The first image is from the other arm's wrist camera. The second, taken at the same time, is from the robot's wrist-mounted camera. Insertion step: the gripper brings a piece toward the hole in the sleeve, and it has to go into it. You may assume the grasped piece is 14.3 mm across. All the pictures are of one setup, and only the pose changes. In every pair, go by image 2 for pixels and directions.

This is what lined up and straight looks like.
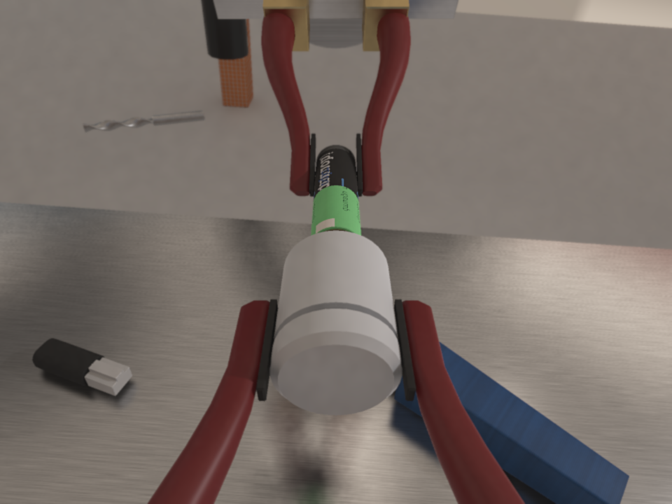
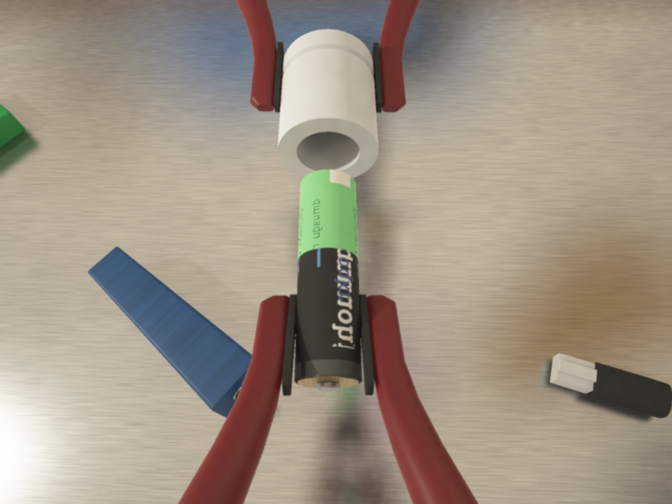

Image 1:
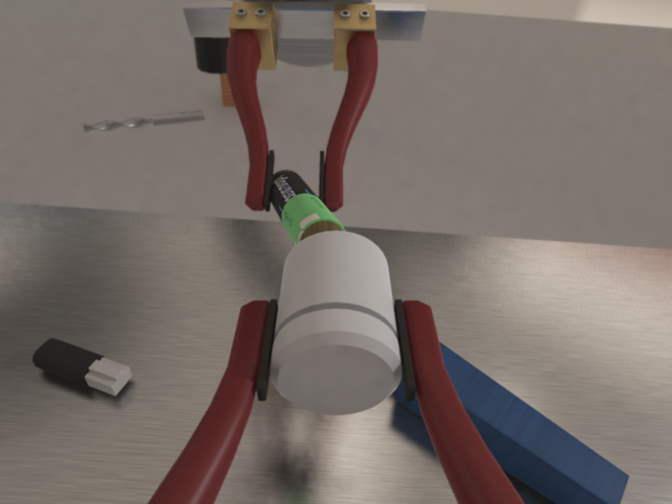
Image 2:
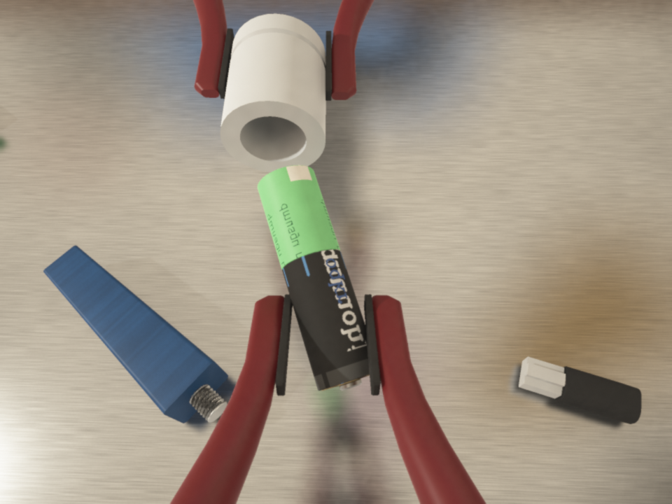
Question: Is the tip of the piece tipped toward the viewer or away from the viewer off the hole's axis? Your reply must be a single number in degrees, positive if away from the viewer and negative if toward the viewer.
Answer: -10
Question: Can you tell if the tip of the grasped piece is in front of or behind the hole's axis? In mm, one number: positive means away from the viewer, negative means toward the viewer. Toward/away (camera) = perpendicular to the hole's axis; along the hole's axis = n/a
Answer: -0.8
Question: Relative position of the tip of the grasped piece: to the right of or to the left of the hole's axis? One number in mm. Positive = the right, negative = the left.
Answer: 3.6
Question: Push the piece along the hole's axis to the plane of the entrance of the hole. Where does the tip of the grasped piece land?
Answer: (287, 139)
